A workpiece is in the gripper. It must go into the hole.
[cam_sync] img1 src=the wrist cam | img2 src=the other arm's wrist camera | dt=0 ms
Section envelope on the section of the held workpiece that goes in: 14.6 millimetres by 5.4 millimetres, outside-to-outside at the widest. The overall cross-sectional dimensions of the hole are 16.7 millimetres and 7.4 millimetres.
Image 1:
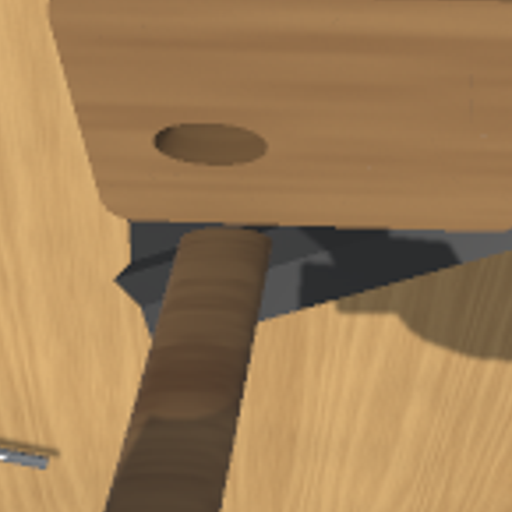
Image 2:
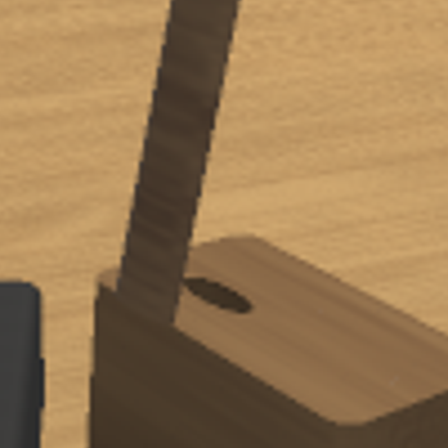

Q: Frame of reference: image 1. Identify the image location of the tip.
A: (226, 242)
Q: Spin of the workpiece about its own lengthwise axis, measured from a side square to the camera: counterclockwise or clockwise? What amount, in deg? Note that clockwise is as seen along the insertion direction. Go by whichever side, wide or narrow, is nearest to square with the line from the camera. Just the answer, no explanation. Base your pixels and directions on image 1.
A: 19° counterclockwise
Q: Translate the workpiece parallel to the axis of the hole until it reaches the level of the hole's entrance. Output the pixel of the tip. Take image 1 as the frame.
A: (228, 234)
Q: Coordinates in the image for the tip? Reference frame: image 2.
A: (144, 308)
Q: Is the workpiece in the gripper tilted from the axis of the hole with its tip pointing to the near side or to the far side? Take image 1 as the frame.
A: far side
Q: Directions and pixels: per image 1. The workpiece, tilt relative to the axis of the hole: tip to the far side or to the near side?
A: far side
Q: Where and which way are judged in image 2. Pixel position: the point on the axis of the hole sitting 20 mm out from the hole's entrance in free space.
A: (226, 189)
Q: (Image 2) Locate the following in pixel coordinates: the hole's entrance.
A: (217, 294)
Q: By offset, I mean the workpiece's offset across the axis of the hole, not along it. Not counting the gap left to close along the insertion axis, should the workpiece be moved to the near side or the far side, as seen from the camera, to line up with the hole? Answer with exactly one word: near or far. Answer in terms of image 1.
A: near
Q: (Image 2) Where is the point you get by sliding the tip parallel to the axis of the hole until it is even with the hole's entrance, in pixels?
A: (143, 317)
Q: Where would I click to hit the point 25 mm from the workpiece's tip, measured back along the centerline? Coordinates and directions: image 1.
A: (202, 344)
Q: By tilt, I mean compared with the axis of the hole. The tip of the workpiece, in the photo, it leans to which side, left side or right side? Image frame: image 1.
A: right
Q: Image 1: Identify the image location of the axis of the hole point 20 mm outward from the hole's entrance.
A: (190, 241)
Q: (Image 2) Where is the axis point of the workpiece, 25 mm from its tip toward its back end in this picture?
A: (171, 169)
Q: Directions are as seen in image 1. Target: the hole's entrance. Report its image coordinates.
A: (210, 144)
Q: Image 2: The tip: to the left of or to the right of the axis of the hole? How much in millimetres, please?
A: 12.4 mm left
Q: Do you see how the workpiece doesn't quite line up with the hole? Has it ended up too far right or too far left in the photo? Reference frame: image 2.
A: It's ended up too far left.
